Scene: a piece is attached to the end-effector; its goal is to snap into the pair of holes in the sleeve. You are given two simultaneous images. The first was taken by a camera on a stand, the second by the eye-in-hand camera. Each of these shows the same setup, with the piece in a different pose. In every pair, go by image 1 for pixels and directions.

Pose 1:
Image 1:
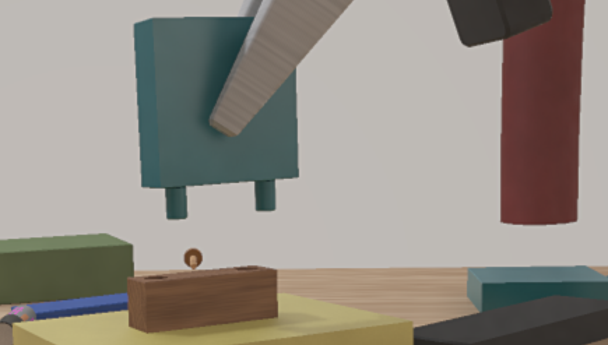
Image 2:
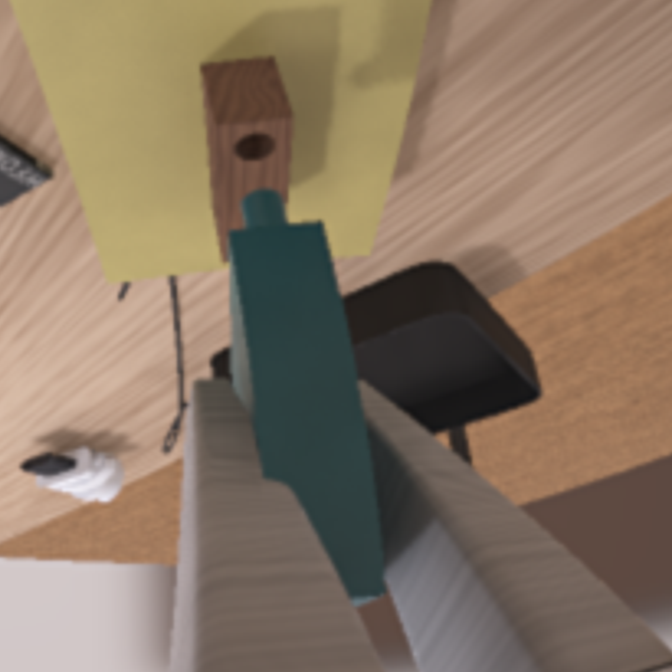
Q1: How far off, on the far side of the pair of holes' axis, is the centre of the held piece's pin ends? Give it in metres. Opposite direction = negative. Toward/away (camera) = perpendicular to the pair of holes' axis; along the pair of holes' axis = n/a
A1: 0.0079
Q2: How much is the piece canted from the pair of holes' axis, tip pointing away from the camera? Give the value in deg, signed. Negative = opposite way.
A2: 0.1
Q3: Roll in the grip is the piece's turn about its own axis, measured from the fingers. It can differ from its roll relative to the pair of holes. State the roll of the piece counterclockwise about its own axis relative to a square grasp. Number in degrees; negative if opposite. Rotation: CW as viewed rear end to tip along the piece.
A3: 17.1
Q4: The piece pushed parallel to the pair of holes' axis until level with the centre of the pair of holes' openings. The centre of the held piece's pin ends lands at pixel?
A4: [223, 270]
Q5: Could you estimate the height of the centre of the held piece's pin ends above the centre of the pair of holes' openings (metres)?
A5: 0.0222 m

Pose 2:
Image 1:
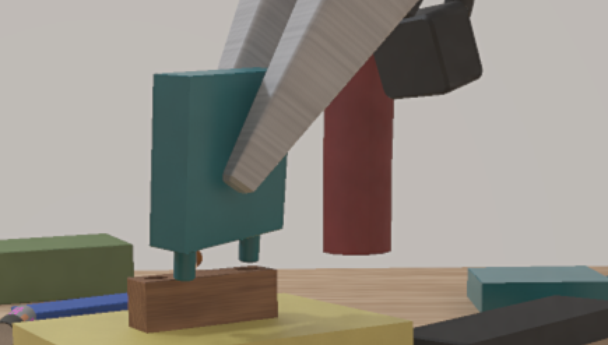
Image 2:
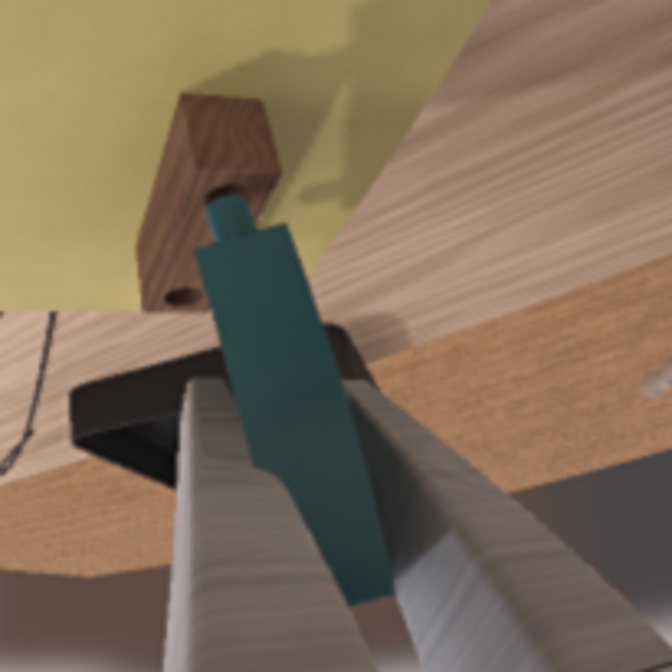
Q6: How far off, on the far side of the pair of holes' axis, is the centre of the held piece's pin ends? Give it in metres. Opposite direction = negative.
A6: -0.0042
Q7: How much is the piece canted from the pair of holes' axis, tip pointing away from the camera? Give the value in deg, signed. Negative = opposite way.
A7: 7.2
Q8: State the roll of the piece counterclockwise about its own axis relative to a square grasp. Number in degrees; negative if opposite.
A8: 23.3
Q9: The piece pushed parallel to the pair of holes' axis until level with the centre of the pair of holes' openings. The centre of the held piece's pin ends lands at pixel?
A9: [217, 274]
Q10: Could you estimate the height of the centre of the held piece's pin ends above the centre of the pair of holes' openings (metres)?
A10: 0.0018 m
